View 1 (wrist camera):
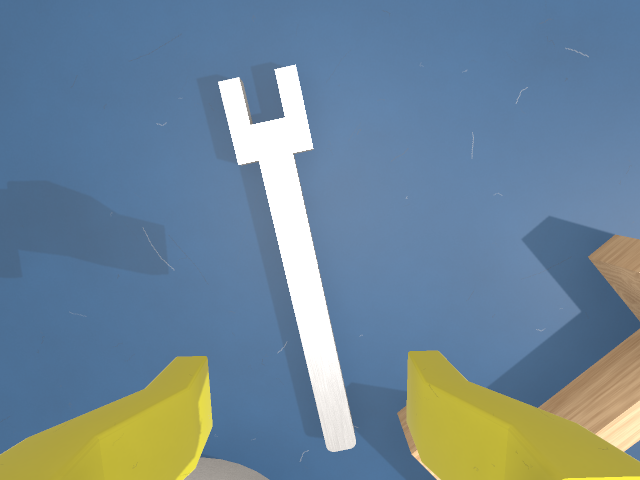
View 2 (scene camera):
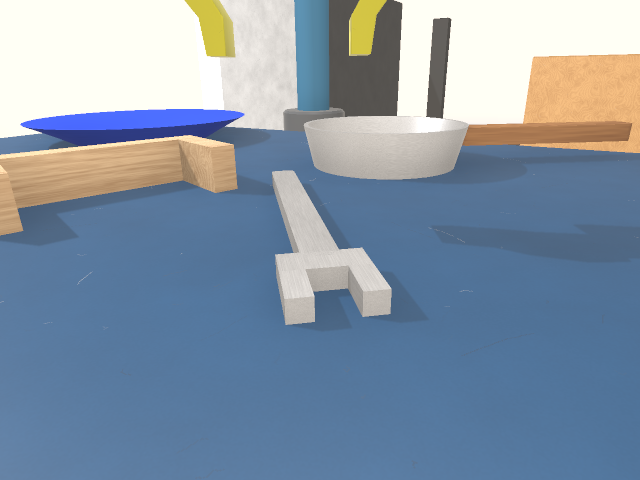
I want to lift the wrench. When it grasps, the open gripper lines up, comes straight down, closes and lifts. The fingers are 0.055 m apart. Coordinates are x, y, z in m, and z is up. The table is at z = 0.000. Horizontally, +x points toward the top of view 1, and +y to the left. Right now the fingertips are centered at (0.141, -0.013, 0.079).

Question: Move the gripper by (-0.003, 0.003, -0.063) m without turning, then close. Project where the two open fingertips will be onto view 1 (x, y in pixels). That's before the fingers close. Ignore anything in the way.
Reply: (242, 317) and (365, 314)

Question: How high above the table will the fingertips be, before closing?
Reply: 0.016 m

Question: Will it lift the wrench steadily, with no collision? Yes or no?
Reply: No

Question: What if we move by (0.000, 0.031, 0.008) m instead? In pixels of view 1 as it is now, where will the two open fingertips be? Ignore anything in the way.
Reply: (78, 410) and (293, 405)

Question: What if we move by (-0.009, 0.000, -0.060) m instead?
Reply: (248, 332) and (373, 330)

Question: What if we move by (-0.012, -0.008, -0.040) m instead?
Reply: (261, 362) and (402, 359)

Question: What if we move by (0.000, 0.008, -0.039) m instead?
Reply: (218, 333) and (361, 330)
